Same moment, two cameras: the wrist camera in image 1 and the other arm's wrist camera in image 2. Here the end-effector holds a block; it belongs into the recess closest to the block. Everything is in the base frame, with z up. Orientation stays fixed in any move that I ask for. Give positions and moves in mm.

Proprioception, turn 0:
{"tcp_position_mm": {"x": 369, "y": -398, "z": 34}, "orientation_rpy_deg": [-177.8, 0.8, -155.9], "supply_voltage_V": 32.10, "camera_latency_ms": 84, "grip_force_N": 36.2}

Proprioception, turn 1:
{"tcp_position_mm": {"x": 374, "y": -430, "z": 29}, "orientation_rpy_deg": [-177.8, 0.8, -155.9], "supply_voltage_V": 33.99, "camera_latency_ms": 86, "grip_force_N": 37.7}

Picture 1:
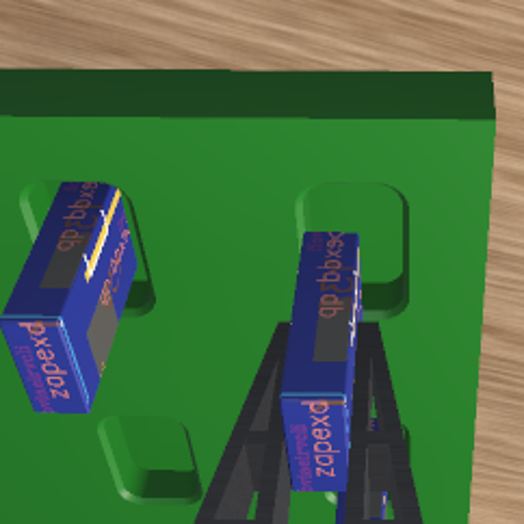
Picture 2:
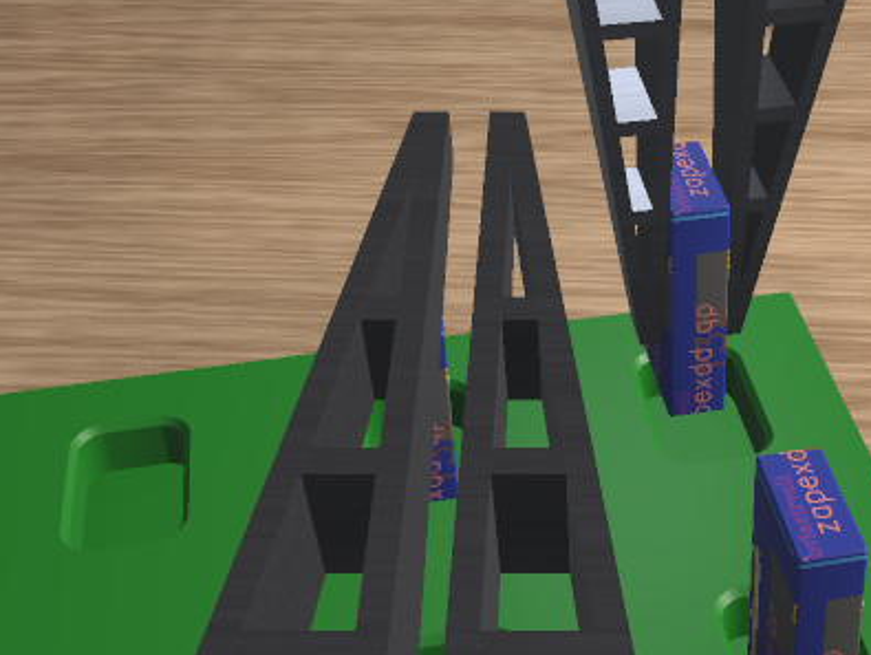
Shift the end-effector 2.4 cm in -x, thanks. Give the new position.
{"x": 350, "y": -430, "z": 29}
